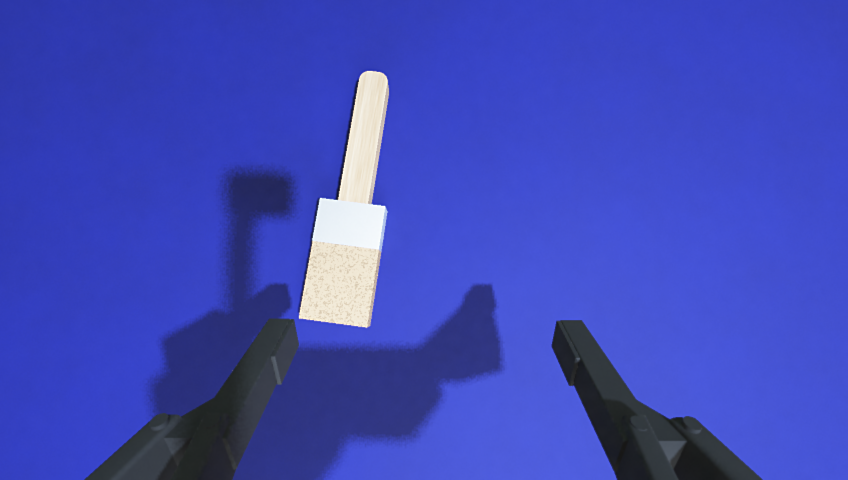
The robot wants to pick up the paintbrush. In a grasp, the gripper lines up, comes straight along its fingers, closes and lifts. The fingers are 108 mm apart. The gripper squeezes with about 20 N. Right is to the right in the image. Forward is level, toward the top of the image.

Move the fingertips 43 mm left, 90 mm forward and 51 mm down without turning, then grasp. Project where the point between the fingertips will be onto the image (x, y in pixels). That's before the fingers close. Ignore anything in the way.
(353, 171)

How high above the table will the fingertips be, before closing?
14 mm

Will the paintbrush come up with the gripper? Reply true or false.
true
